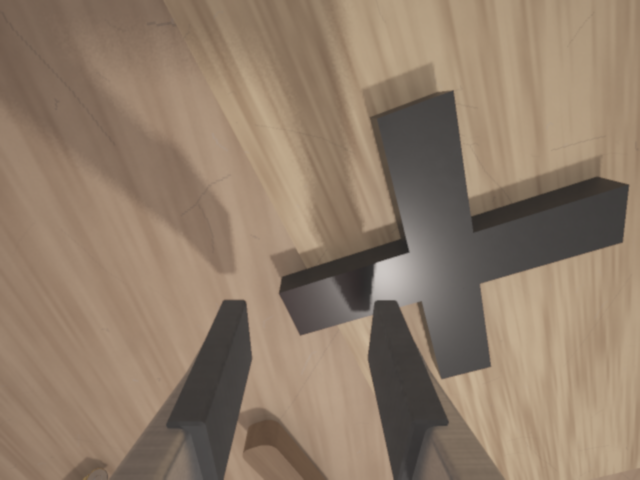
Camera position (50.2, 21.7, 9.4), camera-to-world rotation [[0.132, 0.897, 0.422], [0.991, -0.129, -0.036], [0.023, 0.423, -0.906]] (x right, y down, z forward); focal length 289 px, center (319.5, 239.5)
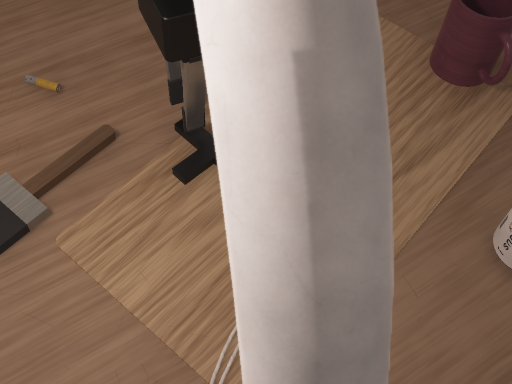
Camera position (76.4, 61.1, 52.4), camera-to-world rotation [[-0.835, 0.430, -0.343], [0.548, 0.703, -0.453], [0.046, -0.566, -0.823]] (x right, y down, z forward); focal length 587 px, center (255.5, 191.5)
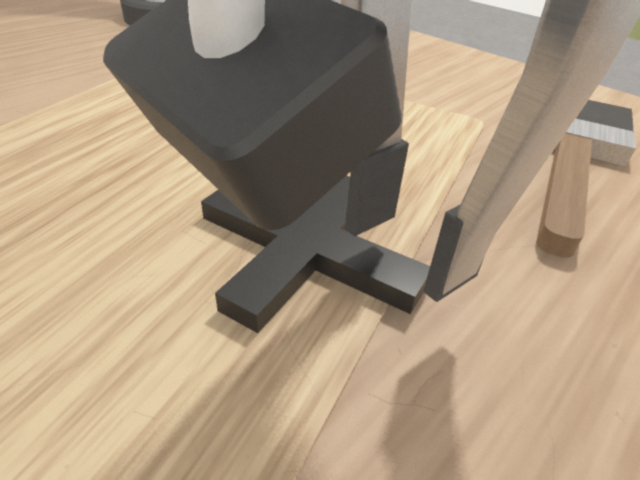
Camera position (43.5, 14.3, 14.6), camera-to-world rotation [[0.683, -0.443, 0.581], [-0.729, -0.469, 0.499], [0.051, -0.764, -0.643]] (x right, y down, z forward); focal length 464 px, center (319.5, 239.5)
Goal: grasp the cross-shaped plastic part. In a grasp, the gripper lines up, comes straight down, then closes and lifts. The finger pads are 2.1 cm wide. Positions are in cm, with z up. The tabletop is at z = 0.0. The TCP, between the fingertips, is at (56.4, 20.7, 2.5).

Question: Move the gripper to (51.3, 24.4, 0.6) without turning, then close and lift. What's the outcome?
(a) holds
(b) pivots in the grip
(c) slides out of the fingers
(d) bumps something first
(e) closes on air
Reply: a

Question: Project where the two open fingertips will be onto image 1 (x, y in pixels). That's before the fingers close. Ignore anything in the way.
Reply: (348, 131) and (475, 134)

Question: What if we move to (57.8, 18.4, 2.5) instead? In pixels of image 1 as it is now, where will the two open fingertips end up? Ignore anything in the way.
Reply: (190, 370) and (303, 370)

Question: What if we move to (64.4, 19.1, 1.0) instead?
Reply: (261, 443) and (339, 442)

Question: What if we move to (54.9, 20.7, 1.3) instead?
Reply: (246, 268) and (360, 268)

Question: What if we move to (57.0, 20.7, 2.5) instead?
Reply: (254, 346) and (371, 345)

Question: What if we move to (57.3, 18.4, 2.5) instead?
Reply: (187, 361) and (302, 360)
